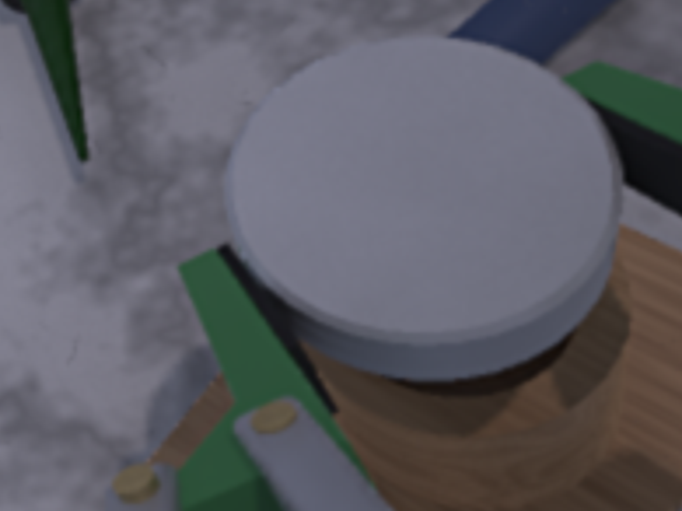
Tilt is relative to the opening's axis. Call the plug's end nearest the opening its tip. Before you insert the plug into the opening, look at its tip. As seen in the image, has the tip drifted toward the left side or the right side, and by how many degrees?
The left side, 2 degrees
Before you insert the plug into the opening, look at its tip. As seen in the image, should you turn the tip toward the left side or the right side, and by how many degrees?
The right side, 2 degrees
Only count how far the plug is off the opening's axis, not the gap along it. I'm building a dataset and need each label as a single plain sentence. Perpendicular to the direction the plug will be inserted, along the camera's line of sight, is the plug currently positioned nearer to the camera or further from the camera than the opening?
It is positioned nearer to the camera.
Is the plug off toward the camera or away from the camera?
toward the camera
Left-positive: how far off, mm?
3.4 mm
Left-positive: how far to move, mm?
-3.4 mm
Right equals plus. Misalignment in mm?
-3.4 mm
